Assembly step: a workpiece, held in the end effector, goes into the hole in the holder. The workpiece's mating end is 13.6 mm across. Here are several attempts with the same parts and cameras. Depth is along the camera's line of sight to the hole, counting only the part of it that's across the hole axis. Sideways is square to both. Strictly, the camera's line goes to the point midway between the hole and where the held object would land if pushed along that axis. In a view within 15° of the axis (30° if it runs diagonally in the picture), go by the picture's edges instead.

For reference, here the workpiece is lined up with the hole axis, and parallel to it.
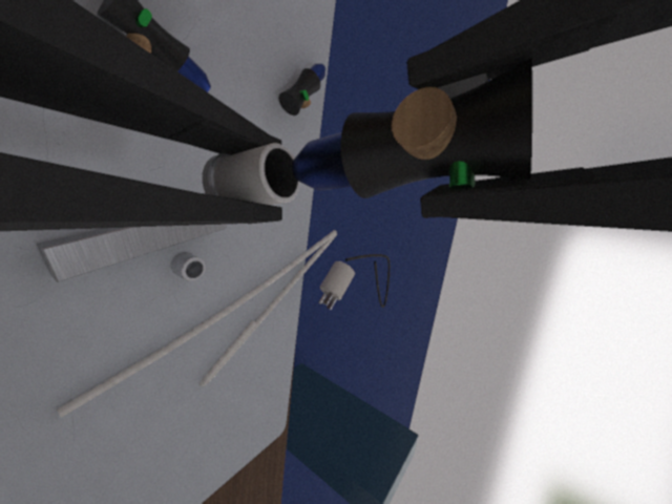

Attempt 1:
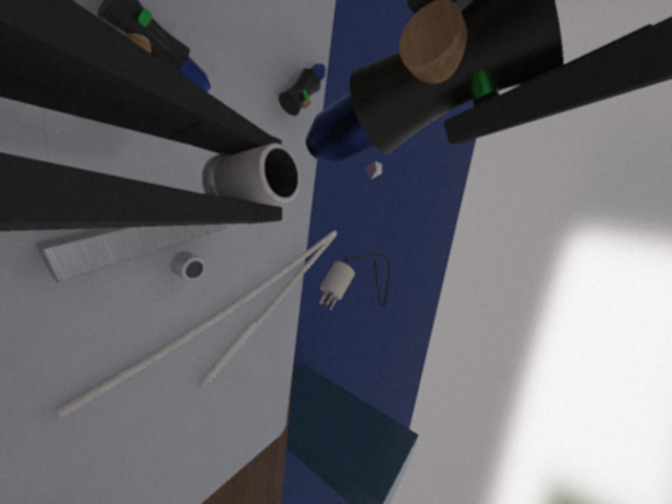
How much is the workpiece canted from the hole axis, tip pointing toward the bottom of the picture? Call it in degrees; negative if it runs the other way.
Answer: +12
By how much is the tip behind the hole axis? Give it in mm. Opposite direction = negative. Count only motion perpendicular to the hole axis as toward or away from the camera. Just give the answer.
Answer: +4
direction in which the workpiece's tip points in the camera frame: [-0.77, 0.20, 0.60]

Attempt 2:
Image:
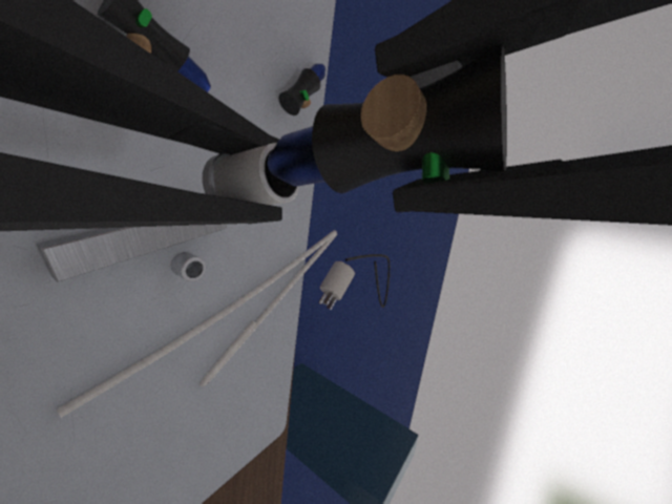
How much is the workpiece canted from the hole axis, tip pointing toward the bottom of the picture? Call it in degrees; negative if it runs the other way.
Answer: 0
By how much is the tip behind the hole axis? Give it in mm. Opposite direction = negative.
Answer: -5
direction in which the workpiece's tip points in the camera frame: [-0.84, 0.00, 0.55]

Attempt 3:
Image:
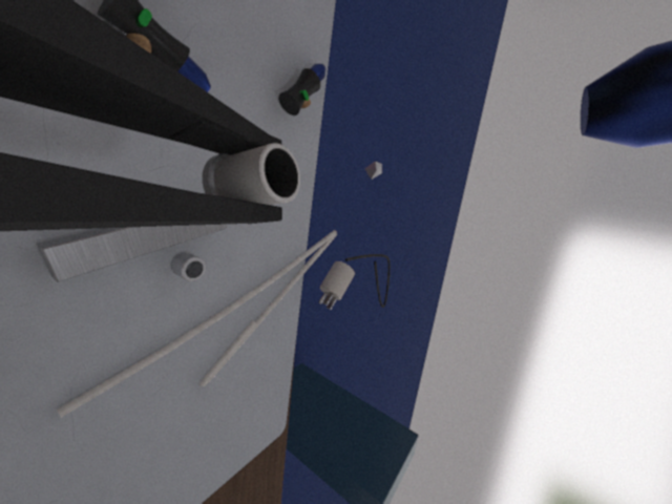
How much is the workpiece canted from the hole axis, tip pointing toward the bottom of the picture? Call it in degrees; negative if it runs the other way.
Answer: 0
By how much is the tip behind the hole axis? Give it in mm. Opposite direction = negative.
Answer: -4
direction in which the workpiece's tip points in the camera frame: [-0.84, 0.00, 0.55]

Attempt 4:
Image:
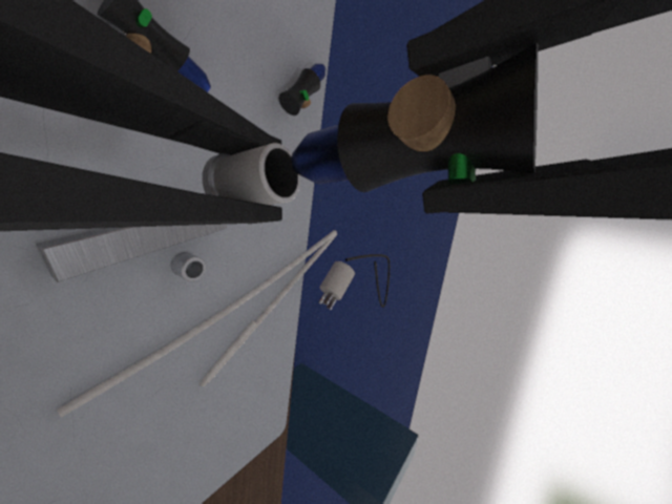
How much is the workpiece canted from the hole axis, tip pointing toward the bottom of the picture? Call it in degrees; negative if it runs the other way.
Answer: 0
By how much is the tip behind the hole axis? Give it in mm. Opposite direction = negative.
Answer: 0
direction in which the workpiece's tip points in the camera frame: [-0.81, -0.03, 0.58]

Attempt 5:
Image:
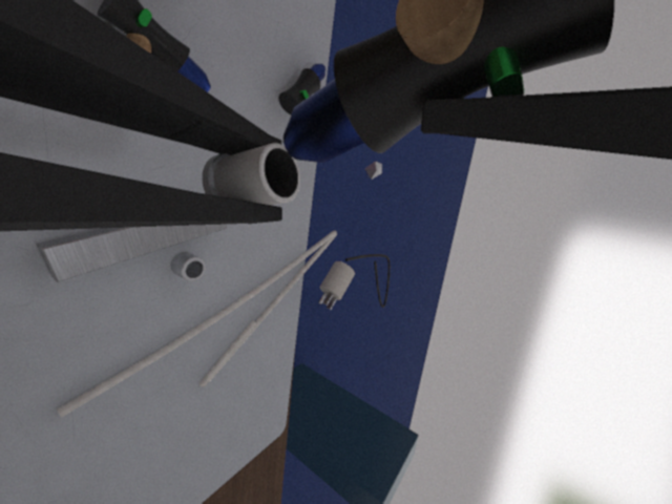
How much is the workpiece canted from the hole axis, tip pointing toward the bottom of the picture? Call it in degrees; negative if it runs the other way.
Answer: +12
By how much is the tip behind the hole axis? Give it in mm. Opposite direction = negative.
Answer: -9
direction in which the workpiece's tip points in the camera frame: [-0.79, 0.20, 0.58]

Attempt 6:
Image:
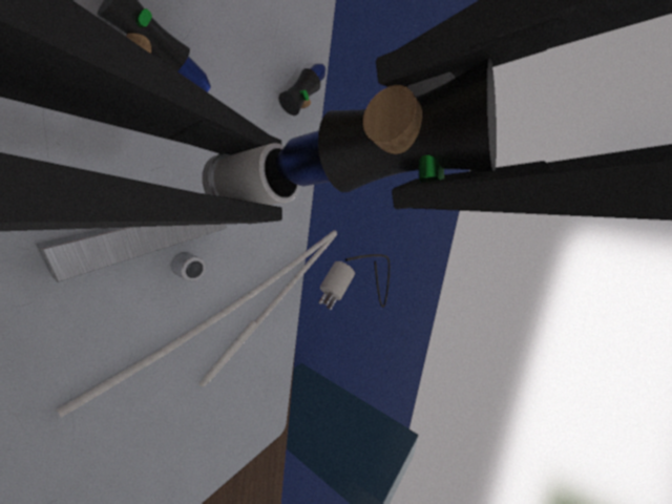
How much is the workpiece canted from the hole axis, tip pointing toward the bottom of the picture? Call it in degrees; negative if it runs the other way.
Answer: 0
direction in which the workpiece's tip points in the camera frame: [-0.84, 0.01, 0.55]
